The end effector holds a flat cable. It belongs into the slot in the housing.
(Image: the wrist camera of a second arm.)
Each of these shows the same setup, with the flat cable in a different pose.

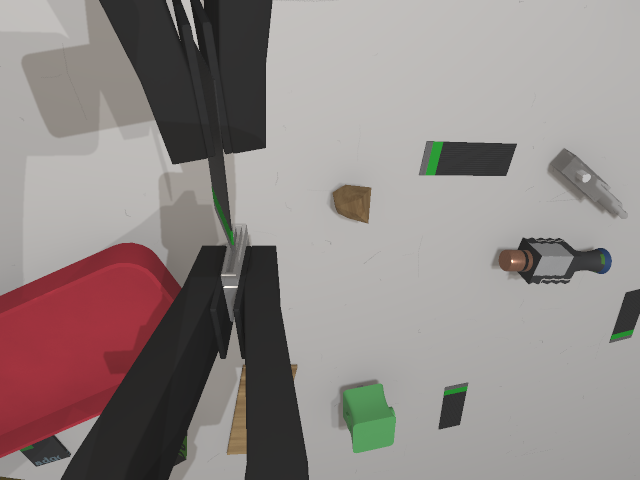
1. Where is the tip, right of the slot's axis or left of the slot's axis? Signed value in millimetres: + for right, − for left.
-2.0
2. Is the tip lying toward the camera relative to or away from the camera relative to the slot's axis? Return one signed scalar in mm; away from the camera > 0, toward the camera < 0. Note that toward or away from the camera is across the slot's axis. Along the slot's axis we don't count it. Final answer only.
-0.2
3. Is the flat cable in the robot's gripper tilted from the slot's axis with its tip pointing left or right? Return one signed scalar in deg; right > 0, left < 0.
-2
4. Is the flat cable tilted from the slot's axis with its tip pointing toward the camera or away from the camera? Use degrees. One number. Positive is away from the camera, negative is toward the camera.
+6
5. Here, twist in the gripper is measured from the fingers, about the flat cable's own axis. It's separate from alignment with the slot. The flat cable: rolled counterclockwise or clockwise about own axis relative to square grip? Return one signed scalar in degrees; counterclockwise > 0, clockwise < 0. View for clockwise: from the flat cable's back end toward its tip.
+5
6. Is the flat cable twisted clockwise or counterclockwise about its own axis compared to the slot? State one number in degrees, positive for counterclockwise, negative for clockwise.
+24
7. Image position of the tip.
[224, 230]
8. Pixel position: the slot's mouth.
[234, 247]
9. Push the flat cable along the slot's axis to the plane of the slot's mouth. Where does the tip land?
[228, 248]

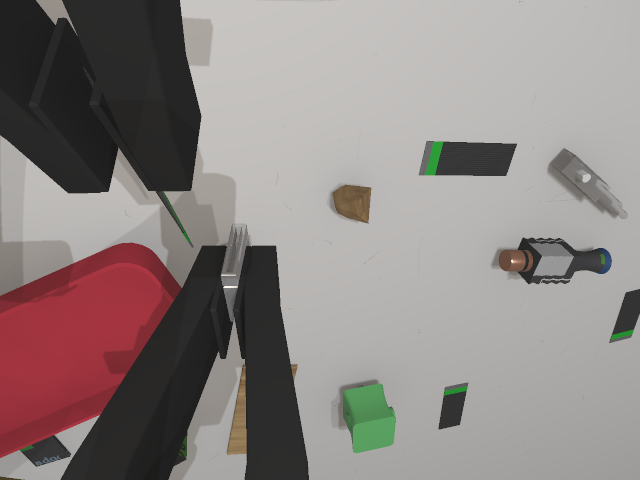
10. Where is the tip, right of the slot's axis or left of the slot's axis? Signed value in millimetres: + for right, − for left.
-15.0
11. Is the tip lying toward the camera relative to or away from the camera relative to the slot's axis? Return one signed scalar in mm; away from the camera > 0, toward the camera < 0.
+6.9
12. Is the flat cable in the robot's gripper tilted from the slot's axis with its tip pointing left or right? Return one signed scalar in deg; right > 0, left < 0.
+8
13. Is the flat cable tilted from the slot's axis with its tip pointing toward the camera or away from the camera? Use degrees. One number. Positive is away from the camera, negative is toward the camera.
+20
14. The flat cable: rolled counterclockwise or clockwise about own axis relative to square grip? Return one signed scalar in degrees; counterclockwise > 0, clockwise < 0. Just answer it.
+31
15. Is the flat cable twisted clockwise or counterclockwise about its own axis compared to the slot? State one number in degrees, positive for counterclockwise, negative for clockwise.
+31
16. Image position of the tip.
[179, 222]
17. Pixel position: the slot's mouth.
[234, 247]
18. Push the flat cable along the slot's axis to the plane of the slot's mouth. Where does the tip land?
[185, 243]

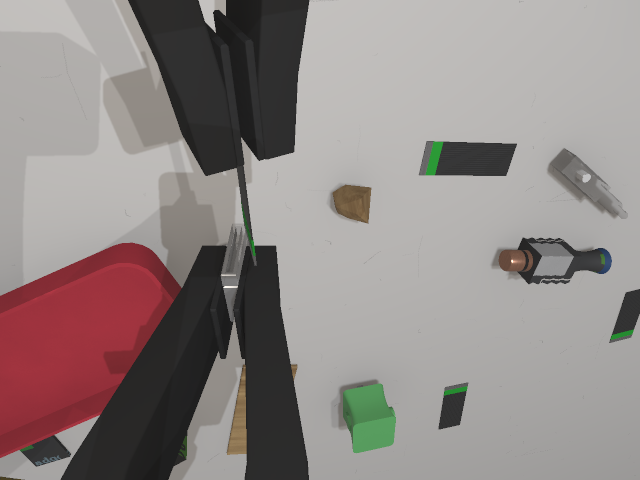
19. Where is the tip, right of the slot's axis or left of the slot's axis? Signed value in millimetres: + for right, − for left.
+5.2
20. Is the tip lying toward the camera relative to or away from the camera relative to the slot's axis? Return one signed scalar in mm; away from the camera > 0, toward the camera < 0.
-3.4
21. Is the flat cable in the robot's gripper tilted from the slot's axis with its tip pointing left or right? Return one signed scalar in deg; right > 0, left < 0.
-1
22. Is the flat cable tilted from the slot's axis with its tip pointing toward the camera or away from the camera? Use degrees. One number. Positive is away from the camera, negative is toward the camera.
-3
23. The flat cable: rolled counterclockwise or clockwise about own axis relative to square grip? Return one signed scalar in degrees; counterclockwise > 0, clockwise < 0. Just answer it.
-11
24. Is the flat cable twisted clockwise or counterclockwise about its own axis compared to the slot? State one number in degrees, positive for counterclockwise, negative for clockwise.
+16
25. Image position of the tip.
[250, 244]
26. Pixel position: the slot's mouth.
[234, 247]
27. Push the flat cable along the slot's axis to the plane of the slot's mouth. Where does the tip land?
[251, 251]

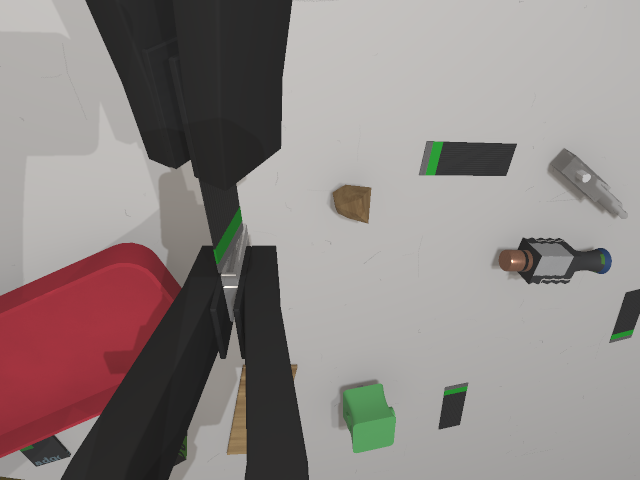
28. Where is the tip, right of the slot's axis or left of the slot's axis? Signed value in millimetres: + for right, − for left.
-1.0
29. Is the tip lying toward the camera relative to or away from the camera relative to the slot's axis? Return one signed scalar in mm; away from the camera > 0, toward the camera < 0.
-3.3
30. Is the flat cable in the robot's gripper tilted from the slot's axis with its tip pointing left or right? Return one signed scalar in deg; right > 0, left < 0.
0
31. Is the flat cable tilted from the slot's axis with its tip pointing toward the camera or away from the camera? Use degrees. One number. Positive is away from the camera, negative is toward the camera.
0
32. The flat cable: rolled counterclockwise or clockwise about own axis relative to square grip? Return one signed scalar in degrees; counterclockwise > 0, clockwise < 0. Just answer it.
+19
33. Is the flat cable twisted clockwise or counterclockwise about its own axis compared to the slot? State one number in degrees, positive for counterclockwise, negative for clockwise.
-13
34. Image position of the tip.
[231, 250]
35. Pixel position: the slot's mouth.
[234, 247]
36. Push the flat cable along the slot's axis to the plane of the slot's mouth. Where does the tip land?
[232, 254]

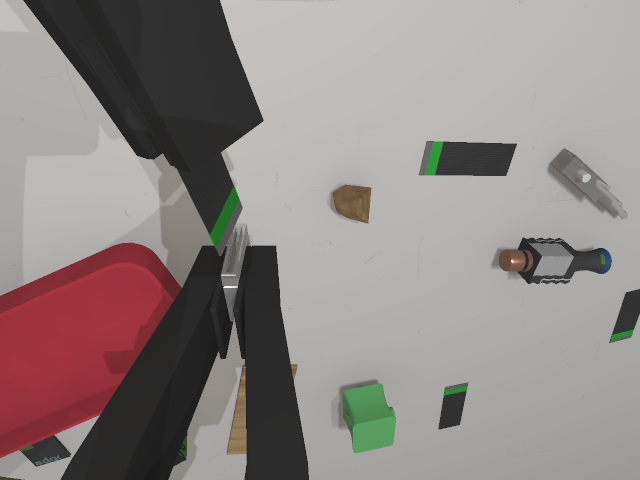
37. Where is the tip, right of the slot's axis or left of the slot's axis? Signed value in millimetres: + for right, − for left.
+0.1
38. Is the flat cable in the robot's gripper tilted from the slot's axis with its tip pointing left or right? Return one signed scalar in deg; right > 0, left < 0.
+10
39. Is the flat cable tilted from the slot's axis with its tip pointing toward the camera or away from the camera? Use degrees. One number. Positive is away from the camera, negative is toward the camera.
+4
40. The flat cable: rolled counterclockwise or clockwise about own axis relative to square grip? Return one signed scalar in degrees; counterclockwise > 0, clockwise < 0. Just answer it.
+29
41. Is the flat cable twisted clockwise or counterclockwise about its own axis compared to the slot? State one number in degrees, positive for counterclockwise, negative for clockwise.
-13
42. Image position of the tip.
[231, 230]
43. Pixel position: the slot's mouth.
[234, 247]
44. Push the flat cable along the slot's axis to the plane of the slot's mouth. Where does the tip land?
[234, 247]
